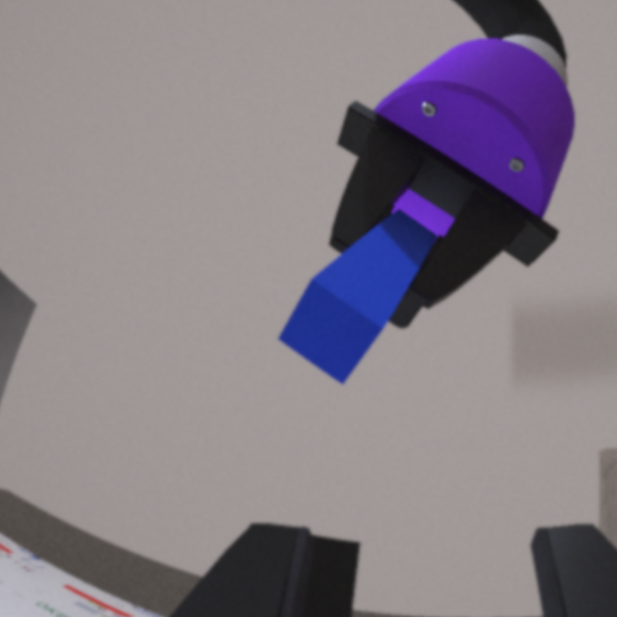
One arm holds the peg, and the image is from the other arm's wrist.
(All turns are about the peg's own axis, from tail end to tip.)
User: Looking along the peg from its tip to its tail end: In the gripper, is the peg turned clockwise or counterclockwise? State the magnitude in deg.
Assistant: Clockwise, 2°
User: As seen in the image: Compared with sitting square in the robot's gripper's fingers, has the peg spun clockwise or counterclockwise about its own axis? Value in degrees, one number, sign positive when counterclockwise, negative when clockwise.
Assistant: -2
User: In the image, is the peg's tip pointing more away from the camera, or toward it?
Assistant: Toward
